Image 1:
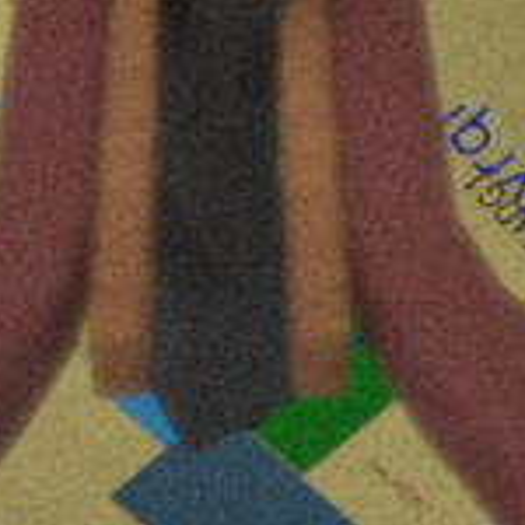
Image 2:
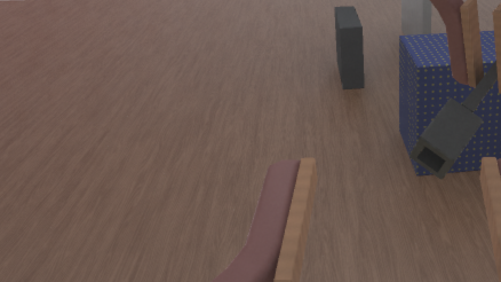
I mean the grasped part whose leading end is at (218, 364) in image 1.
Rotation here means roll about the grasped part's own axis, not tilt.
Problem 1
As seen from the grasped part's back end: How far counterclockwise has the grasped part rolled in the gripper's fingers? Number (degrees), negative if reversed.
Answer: 29.6
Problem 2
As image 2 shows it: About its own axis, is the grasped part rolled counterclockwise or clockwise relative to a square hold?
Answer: clockwise
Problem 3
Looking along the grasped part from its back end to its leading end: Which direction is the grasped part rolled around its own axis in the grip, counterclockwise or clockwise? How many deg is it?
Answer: 29.6° counterclockwise
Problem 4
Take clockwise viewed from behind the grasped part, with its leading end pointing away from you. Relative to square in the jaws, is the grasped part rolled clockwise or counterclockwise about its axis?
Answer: counterclockwise
